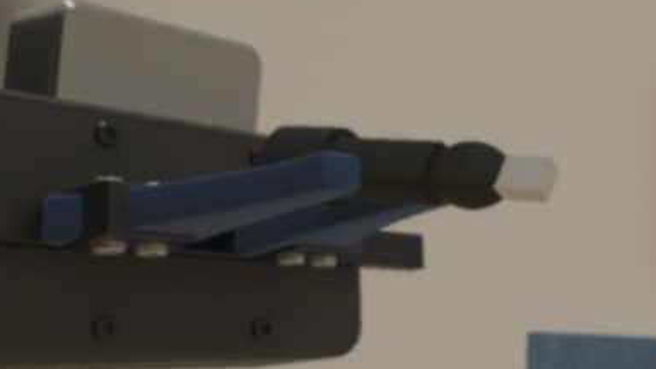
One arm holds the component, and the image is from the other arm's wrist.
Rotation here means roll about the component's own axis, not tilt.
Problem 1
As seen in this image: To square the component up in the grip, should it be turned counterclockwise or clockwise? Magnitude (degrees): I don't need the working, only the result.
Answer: Counterclockwise, 27°
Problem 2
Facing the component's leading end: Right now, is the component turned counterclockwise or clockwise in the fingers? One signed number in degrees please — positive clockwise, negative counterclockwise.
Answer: 27
